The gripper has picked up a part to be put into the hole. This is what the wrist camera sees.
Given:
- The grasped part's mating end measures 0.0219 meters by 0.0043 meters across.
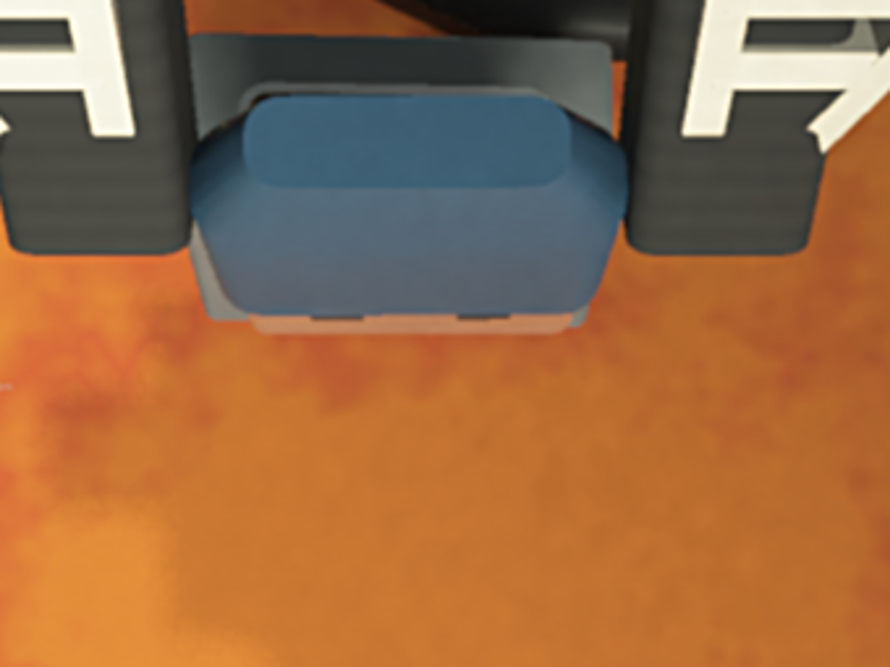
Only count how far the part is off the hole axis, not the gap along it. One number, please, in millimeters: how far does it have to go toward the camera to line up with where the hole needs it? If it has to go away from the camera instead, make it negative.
-18 mm
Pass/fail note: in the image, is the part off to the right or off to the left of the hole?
Off to the right
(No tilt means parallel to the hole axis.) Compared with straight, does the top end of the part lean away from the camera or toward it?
toward
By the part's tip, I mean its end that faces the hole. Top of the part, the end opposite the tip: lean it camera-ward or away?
Away
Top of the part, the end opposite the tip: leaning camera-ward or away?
Camera-ward
